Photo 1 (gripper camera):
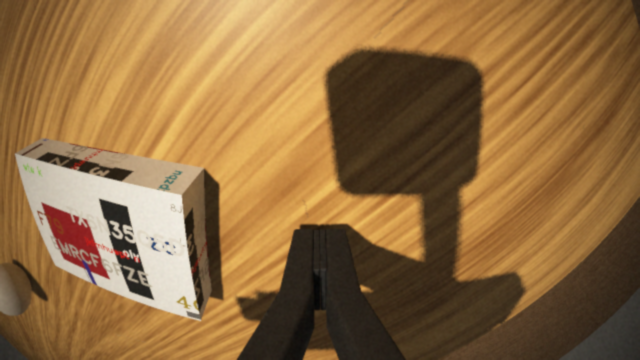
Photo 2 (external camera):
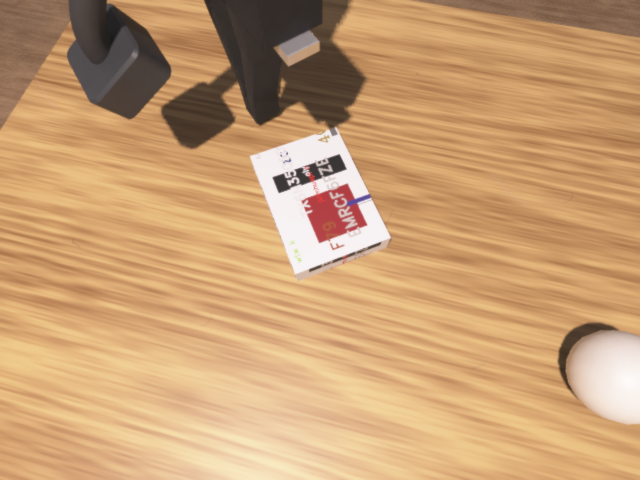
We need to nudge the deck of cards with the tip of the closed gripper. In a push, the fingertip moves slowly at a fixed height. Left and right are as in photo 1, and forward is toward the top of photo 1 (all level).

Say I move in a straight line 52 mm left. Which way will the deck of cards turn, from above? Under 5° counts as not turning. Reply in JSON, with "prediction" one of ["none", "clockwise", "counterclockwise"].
{"prediction": "none"}

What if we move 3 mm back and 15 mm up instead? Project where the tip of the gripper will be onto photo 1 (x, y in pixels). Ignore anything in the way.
[320, 290]

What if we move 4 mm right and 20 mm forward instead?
[332, 202]

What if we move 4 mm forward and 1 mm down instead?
[319, 240]

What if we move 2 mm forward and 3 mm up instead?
[319, 253]

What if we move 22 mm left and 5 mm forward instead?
[255, 238]
